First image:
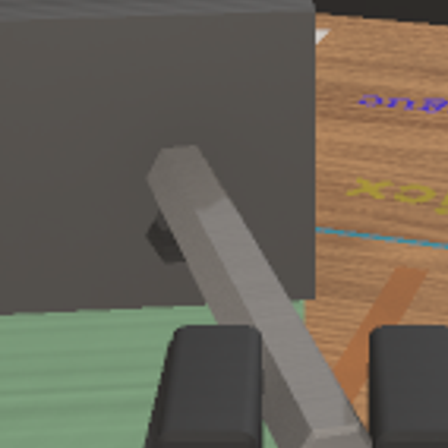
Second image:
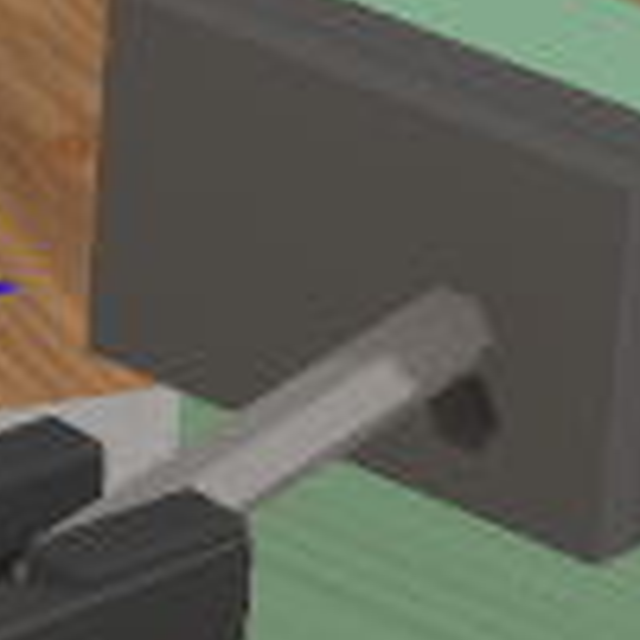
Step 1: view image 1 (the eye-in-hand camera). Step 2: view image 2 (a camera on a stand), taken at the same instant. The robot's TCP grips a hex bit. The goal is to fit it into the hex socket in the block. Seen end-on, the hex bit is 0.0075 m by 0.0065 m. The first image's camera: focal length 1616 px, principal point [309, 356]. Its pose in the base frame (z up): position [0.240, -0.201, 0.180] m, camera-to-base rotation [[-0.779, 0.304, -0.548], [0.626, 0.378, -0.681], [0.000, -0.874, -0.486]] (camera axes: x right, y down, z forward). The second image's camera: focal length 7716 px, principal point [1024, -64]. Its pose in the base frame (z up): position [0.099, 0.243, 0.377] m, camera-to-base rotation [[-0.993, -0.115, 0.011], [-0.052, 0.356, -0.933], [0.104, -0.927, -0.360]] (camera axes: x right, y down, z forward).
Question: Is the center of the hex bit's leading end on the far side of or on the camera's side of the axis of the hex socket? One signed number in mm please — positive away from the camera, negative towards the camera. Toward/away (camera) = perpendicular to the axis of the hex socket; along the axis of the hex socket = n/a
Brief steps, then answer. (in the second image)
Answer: The second image: tip at [456, 327], hex socket at [462, 409]
The first image: tip at [179, 173], hex socket at [180, 234]
Let g be the gap along the axis, d the offset away from the second image's camera, and s the offset downward in the second image
s ≈ -6.4 mm
In the second image it looks -2.3 mm out along the axis: 0.69 g + 0.72 d + 0.01 s = -2.3
In the first image it looks 0.4 mm across the axis (right is positive): -0.82 d + 0.57 s = 0.4
Solving: g = 1.9 mm, d = -4.9 mm
Final answer: -4.9
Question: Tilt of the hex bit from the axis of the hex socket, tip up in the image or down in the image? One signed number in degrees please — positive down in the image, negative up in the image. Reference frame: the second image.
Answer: -5
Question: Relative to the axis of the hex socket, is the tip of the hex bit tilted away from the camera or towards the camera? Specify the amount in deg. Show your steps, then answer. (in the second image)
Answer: Tip at [456, 327]
30 mm back along its center line: [265, 449]
If it were straight, that would be at [216, 432]
The difference has a component of 34.9 px towards the camera
At about 8.9 px/mm, that's 34.9 / 8.9 = 3.9 mm
Its rear end leans asin(3.9 / 30) = 7° that way, so its tip points away from the camera
Final answer: 7° away
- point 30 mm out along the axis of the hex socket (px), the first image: [193, 364]
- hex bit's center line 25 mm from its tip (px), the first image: [231, 270]
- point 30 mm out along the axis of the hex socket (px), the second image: [224, 517]
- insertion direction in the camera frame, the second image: [0.58, -0.24, 0.78]
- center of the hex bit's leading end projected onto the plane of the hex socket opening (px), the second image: [470, 321]
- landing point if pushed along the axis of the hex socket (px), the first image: [178, 167]
